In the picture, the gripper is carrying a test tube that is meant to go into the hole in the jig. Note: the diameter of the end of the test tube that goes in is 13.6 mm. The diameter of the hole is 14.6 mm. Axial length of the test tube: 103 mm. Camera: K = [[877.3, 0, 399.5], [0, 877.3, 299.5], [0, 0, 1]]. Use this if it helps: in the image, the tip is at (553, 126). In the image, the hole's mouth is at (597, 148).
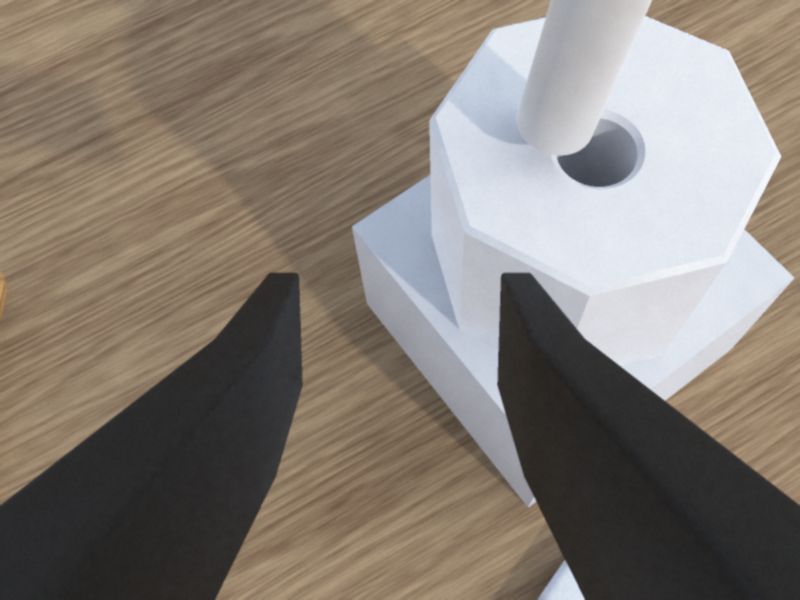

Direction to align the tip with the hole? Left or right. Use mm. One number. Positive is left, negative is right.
-8

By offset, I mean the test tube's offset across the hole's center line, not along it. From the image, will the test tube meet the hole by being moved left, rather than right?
No

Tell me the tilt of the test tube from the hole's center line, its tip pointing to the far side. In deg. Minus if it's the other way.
-4.1

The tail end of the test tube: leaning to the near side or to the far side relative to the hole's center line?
far side

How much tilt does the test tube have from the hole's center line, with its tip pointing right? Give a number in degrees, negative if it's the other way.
-5.3

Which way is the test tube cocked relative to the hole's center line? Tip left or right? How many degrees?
left, 5.3°

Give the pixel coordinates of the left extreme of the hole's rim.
(557, 139)

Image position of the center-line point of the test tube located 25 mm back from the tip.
(591, 23)

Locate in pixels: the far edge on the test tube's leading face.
(560, 99)

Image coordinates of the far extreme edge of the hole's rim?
(605, 115)

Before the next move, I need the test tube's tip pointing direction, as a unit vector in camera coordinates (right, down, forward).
[-0.07, 0.43, 0.90]

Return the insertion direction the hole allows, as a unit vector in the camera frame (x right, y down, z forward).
[0.04, 0.39, 0.92]

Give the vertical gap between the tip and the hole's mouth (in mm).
5 mm

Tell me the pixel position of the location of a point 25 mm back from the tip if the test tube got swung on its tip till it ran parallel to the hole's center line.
(573, 29)

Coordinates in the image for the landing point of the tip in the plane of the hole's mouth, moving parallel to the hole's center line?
(550, 142)
